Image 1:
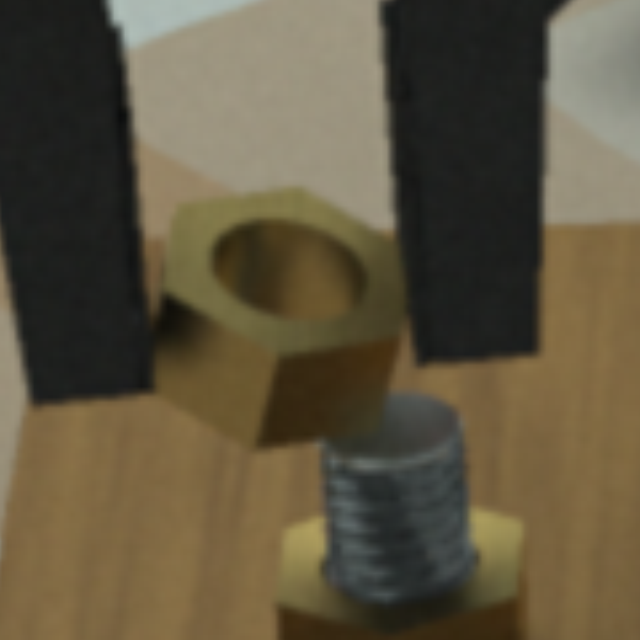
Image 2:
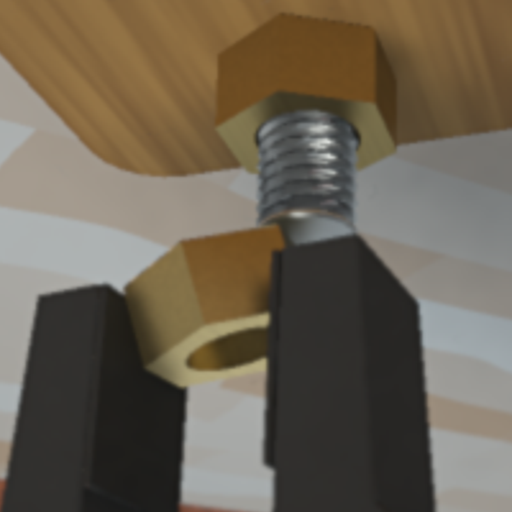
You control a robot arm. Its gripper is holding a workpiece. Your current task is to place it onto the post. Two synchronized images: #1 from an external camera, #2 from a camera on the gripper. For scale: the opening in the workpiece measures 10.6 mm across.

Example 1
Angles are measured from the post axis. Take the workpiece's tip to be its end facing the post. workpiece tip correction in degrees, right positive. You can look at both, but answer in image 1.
14

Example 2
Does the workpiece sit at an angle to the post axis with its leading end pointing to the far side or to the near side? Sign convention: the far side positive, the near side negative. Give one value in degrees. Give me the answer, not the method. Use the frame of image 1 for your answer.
9

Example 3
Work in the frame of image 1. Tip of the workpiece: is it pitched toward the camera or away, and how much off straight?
Away, 9°

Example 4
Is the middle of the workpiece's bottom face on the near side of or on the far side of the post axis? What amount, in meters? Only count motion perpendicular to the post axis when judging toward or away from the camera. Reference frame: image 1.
0.0032 m to the far side
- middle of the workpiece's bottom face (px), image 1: (264, 368)
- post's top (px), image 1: (390, 425)
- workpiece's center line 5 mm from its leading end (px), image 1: (278, 310)
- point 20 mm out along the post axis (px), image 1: (372, 162)
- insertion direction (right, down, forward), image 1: [0.02, 0.91, 0.42]
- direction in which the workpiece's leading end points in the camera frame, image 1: [-0.24, 0.82, 0.52]
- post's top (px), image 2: (306, 237)
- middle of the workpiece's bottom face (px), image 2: (216, 268)
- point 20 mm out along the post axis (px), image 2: (304, 435)
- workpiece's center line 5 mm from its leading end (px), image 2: (229, 315)
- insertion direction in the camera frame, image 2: [0.01, -0.96, 0.27]
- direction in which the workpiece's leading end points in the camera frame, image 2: [-0.28, -0.94, 0.22]
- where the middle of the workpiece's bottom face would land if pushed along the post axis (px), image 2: (217, 237)
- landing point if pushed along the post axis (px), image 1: (267, 411)
